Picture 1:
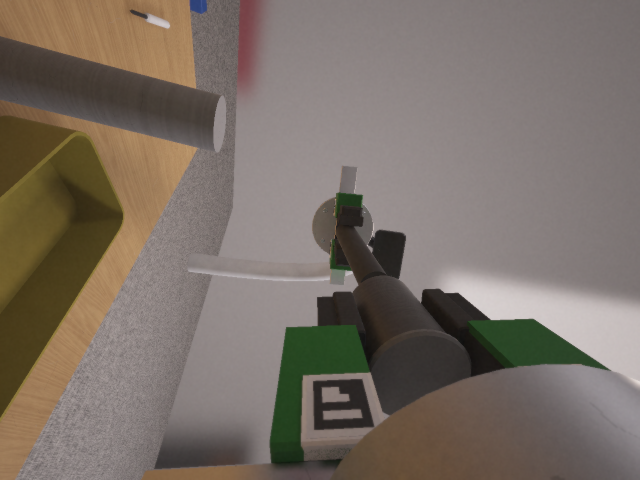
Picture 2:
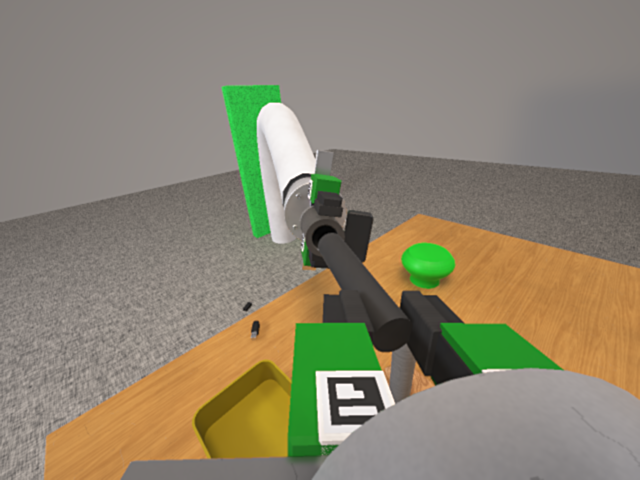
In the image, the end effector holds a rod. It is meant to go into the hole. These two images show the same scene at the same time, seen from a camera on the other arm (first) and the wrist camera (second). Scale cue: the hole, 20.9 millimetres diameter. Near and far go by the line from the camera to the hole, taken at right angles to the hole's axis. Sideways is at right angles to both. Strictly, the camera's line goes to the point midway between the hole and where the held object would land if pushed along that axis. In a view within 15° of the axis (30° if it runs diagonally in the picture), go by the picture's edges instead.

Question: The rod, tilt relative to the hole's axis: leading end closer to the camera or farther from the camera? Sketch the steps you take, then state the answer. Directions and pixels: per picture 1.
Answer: Leading end at [374, 284]
50 mm back along its center line: [354, 248]
If it were straight, that would be at [358, 256]
The difference has a component of 9.0 px closer to the camera
At about 1.22 px/mm, that's 9.0 / 1.22 = 7.4 mm
Its rear end leans asin(7.4 / 50) = 9° that way, so its leading end points farther from the camera
Final answer: farther
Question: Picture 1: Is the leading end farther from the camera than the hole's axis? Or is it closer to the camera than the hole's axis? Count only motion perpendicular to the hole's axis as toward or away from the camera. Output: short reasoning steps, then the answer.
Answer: Picture 1: leading end at [374, 284], hole at [380, 305]
Picture 2: leading end at [330, 245], hole at [325, 238]
Let g be the gap along the axis, d the offset away from picture 1's camera, and s the offset to the right in picture 1
s ≈ 2.7 mm
In picture 1 it looks 11.4 mm out along the axis: 0.55 g - 0.83 d + 0.02 s = 11.4
In picture 2 it looks 1.3 mm across the axis (right is positive): -0.47 d + 0.88 s = 1.3
Solving: g = 24.1 mm, d = 2.3 mm
Final answer: farther
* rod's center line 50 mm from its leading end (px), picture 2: [359, 286]
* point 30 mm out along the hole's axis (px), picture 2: [332, 253]
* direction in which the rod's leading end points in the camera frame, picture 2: [-0.26, -0.41, 0.88]
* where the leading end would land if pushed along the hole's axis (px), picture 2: [324, 233]
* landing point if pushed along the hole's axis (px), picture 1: [387, 306]
